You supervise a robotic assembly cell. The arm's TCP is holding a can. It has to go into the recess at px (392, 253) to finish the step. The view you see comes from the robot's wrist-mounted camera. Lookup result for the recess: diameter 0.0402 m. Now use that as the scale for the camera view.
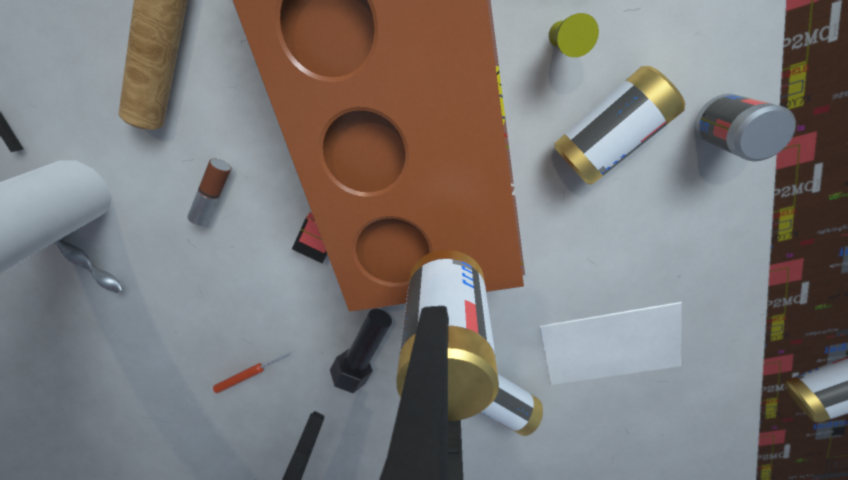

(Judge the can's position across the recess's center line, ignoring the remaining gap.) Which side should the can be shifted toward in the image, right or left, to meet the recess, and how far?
Left, 28.8 mm

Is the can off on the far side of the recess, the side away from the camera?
No

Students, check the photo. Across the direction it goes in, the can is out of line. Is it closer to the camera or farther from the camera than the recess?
Closer

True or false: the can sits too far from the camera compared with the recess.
False
